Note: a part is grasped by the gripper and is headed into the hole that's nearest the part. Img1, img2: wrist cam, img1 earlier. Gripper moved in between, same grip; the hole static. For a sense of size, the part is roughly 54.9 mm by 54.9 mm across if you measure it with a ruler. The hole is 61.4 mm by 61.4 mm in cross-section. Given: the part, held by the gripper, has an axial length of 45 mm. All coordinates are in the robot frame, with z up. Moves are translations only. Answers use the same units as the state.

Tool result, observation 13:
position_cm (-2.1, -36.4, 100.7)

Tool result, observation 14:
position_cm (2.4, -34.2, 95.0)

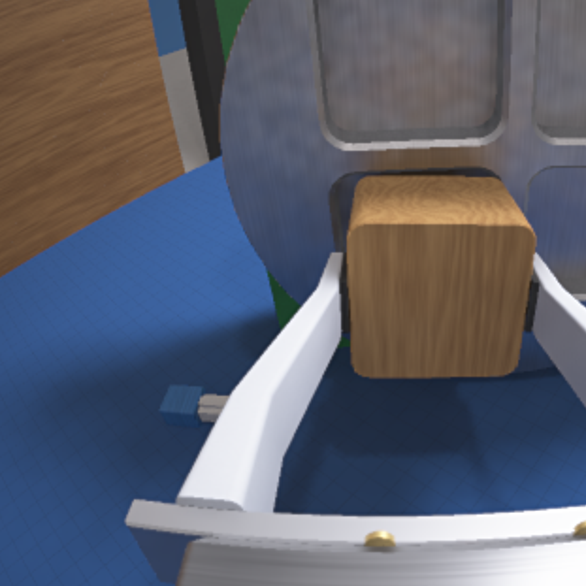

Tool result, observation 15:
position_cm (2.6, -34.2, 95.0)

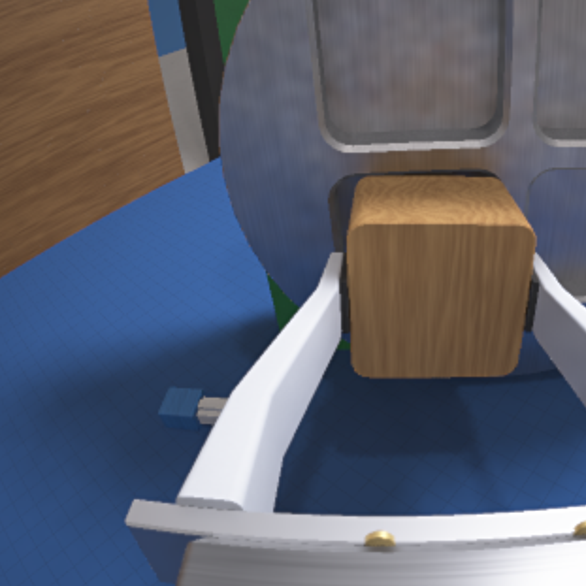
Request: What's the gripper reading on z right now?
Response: 95.0
